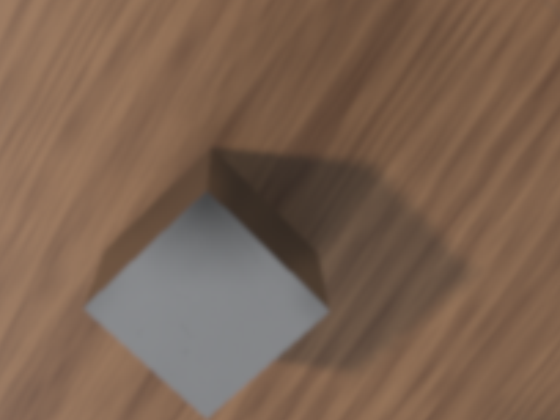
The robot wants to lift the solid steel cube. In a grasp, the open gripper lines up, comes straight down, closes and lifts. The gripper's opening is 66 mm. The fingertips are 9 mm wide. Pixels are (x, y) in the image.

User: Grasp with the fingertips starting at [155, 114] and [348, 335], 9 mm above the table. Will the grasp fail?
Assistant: No.
